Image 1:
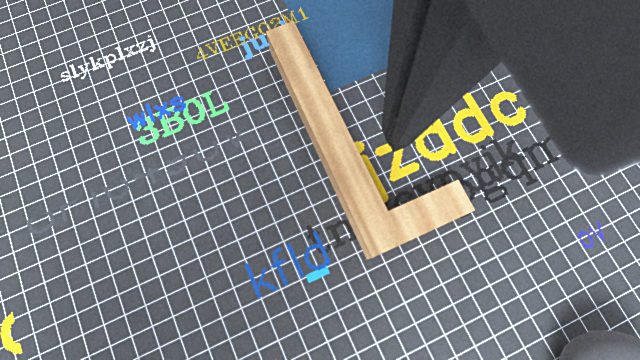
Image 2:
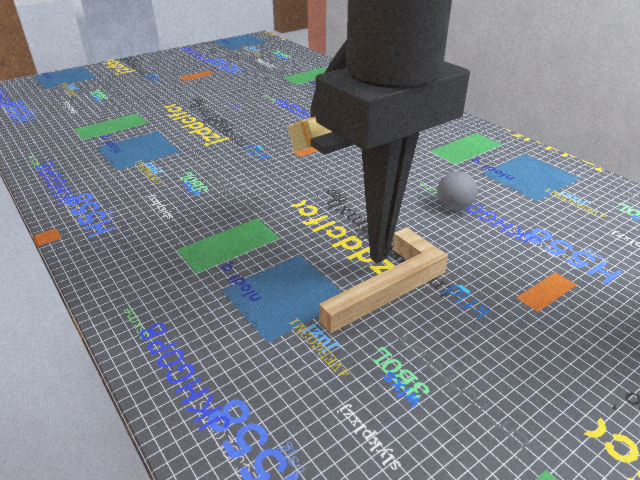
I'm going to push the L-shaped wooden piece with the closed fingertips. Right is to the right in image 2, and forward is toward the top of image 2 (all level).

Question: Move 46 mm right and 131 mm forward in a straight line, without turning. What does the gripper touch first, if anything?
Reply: The L-shaped wooden piece
